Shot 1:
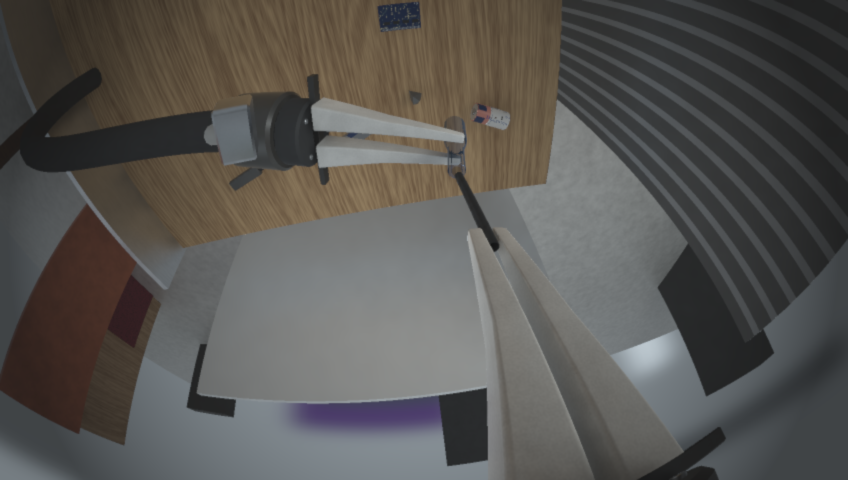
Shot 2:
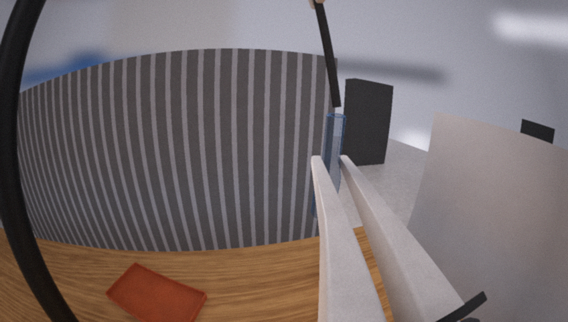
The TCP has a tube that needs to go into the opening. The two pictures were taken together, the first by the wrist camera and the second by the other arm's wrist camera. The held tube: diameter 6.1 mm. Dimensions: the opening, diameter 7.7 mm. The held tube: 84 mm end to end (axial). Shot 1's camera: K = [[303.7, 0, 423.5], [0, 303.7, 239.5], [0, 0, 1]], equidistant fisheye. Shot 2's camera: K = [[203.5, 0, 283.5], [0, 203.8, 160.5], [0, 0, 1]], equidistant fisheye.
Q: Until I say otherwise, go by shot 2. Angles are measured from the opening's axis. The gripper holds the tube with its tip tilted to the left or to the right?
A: The tip is tilted to the right.
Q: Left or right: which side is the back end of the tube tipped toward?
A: Left
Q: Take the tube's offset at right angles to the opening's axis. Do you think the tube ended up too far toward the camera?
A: No
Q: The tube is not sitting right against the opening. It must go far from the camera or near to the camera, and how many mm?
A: Near to the camera, by 1 mm.
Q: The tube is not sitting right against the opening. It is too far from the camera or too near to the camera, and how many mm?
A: Too far from the camera, by 1 mm.
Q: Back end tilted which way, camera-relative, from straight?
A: Away from the camera.
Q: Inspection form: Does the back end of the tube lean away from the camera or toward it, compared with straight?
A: The back end leans 4° away from the camera.
